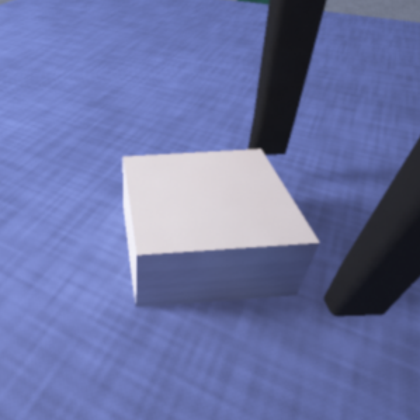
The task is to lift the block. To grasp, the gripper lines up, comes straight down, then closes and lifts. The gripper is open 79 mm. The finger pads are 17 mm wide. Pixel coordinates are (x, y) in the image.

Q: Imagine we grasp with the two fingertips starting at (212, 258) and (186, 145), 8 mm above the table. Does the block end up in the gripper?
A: No.
